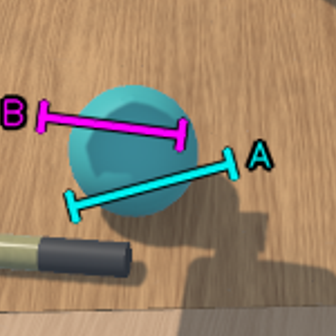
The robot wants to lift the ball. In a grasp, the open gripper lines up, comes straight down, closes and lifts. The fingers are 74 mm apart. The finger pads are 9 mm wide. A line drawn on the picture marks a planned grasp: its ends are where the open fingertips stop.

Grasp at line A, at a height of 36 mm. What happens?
A finger catches its edge, and pushes it aside.
